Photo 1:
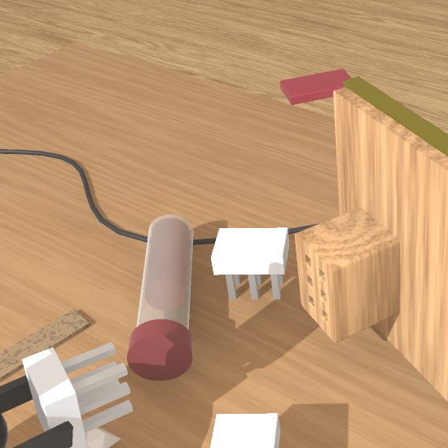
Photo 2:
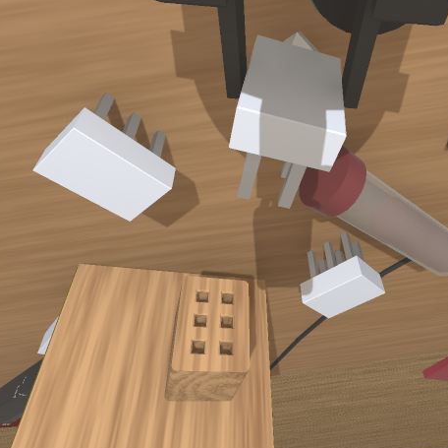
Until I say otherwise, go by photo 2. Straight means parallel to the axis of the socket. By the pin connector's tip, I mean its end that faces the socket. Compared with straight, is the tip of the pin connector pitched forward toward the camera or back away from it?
The tip is pitched back away from the camera.
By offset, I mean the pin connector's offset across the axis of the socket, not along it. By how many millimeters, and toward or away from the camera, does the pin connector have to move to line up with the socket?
3.9 mm toward the camera.
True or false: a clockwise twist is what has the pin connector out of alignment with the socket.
True
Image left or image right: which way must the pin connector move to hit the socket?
Image left
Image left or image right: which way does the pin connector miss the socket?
Image right
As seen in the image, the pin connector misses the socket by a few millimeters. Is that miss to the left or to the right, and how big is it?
To the right, 0.8 mm
